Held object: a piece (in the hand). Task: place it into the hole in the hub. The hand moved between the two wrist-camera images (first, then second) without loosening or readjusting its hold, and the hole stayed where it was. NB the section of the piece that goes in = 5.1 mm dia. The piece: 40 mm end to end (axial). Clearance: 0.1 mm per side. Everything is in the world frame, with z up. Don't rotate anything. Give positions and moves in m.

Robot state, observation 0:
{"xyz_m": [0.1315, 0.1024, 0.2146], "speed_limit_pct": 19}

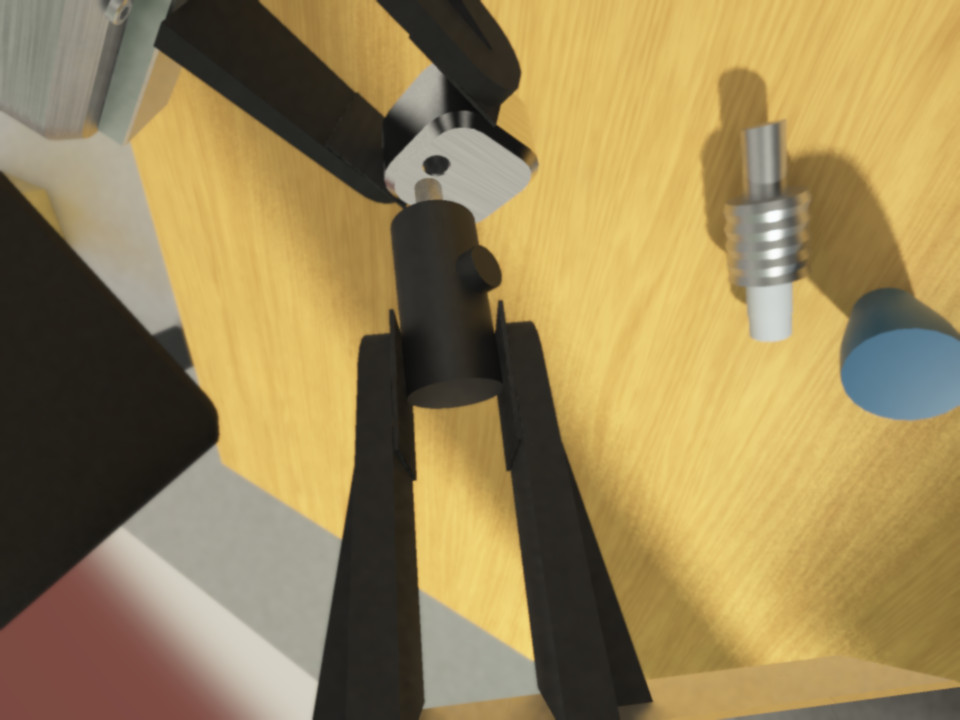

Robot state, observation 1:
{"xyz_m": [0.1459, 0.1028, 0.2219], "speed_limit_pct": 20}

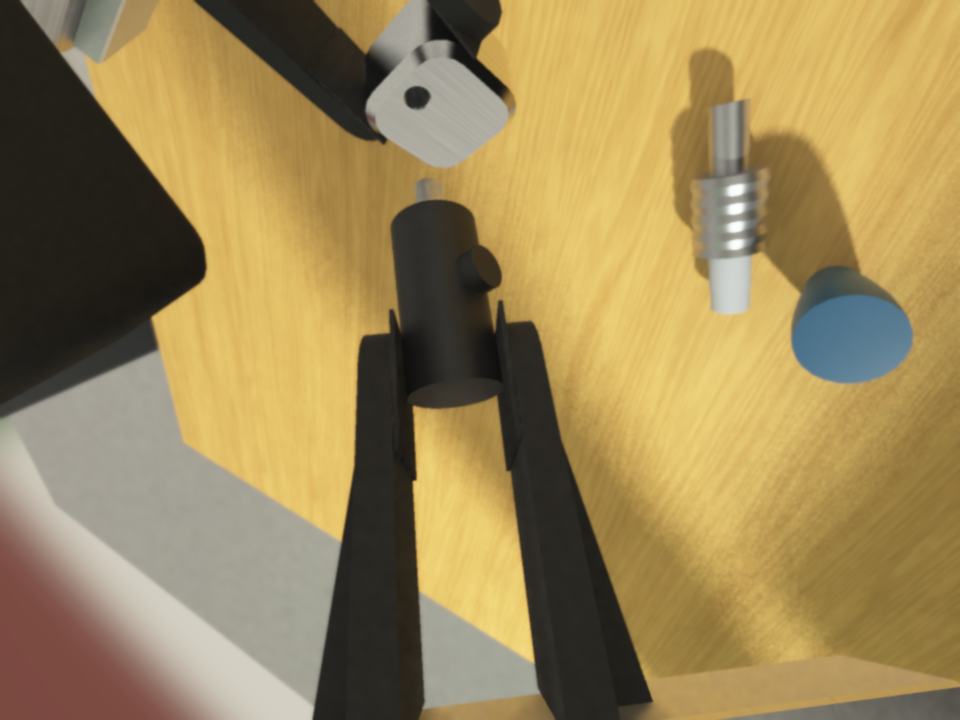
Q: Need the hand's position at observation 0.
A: [0.1315, 0.1024, 0.2146]

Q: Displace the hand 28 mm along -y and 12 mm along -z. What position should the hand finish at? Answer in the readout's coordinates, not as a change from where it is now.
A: [0.1459, 0.0748, 0.2099]
